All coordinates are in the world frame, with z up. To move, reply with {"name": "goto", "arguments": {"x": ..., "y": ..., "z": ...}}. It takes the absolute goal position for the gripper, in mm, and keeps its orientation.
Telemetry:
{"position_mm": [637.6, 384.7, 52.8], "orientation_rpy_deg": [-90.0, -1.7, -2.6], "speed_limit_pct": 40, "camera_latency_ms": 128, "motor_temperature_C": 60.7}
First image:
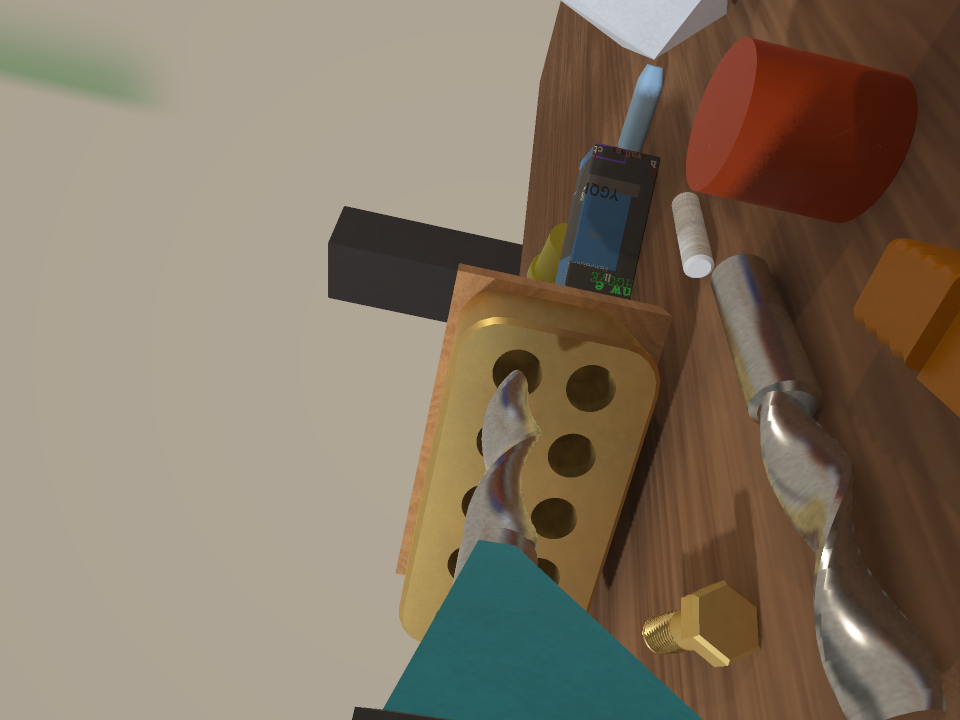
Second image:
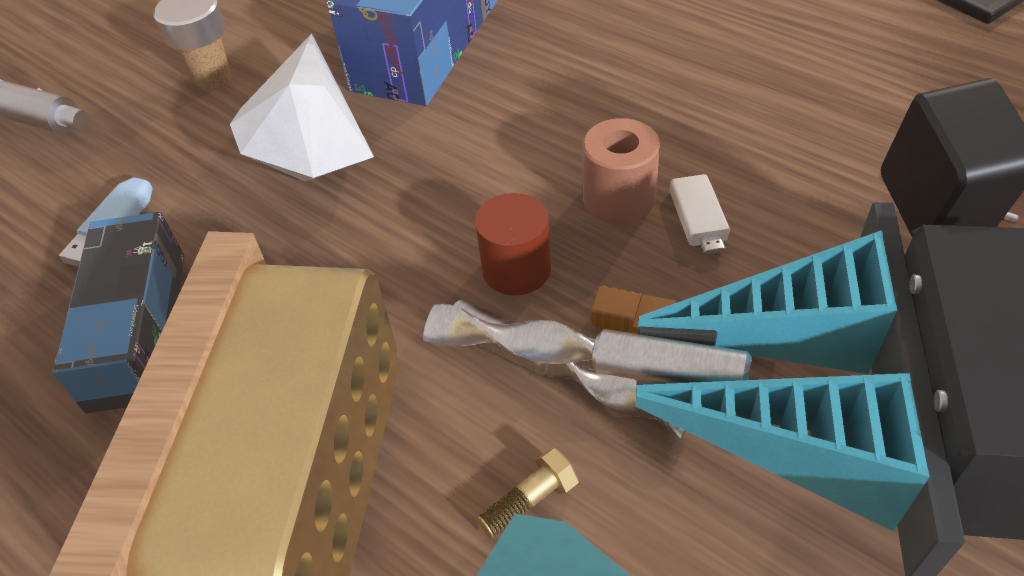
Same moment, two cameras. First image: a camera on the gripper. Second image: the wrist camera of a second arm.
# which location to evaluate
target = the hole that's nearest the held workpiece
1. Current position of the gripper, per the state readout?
[637.6, 384.7, 52.8]
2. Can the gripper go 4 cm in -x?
{"name": "goto", "arguments": {"x": 597.6, "y": 384.7, "z": 52.8}}
